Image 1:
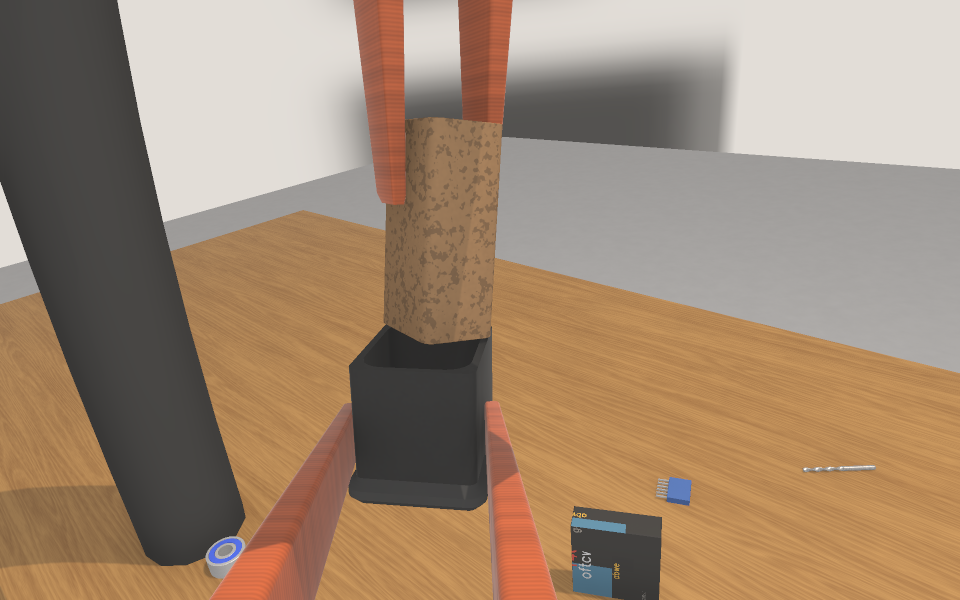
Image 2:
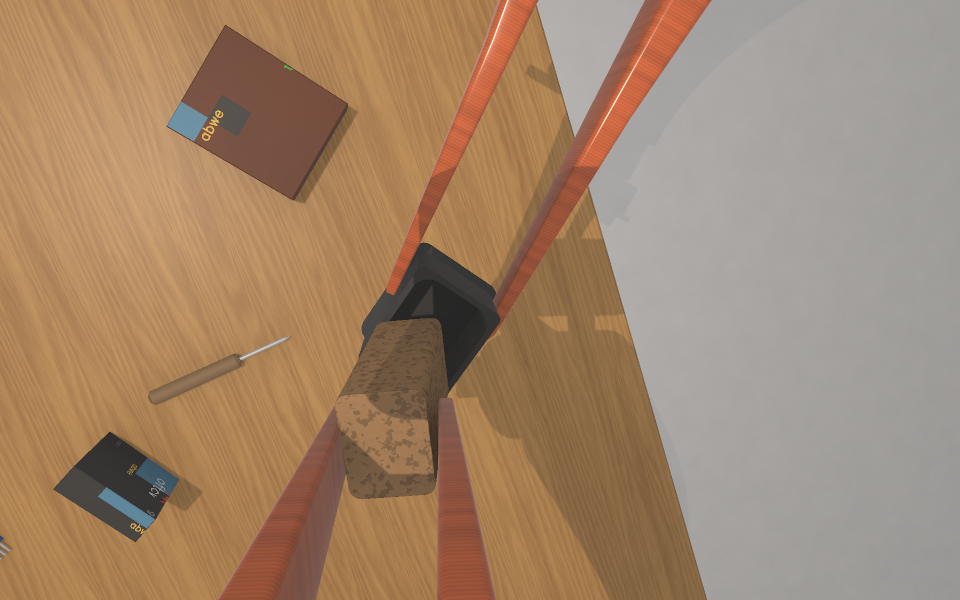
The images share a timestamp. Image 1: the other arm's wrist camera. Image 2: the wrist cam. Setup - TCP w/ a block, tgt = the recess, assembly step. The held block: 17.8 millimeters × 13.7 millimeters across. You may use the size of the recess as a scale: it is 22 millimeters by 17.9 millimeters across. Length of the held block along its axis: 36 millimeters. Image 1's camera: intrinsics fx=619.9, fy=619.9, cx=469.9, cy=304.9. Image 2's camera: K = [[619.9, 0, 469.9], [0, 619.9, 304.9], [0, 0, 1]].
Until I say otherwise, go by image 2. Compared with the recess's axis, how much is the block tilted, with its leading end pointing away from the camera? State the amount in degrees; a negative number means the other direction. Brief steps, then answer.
If it were straight, the block would be seen about 19° from end-on
It's seen about 22° from end-on
Its tail end leans 22 - 19 = 3° away from the camera, so its leading end points toward the camera
Final answer: -3

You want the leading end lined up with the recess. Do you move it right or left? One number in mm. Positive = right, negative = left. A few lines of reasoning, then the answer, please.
Leading end at (412, 360), recess at (429, 338)
Gap along the axis ≈ 1.0 mm
Pushed straight in, it lands at (412, 358)
Its miss has a component of 16.5 px left
Scale that way ≈ 4.8 px/mm
Offset = 16.5 / 4.8 = 3.4 mm
Final answer: 3.4

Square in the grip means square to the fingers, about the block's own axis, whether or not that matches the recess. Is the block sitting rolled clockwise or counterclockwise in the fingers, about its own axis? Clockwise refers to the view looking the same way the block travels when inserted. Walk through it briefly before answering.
Across its leading end, its midline runs from (379, 363) to (444, 357)
Square in the fingers, that would run from (379, 360) to (445, 360)
So it's rolled about 5° counterclockwise
Final answer: counterclockwise

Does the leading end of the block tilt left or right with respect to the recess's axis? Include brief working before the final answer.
Leading end at (412, 360)
30 mm back along its center line: (391, 428)
If it were straight, that would be at (408, 421)
The difference has a component of 16.4 px left
At about 6.23 px/mm, that's 16.4 / 6.23 = 2.6 mm
Its tail end leans asin(2.6 / 30) = 5° that way, so its leading end points right
Final answer: right

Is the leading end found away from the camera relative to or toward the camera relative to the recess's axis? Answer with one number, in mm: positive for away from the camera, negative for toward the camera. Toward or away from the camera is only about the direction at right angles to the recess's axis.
4.5

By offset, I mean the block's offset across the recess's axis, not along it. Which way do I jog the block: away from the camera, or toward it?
toward

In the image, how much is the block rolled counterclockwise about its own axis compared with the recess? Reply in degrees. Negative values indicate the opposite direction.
41

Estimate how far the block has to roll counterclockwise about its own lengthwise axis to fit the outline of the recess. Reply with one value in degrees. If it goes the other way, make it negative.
-41
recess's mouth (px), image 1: (426, 344)
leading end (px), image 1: (435, 329)
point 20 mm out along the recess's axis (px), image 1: (422, 229)
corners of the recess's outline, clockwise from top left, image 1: (392, 323), (485, 326), (468, 370), (356, 366)
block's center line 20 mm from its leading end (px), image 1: (439, 217)
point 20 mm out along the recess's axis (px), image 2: (429, 371)
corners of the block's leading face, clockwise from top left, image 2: (373, 322), (440, 316), (449, 396), (385, 402)
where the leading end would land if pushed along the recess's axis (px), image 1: (435, 334)
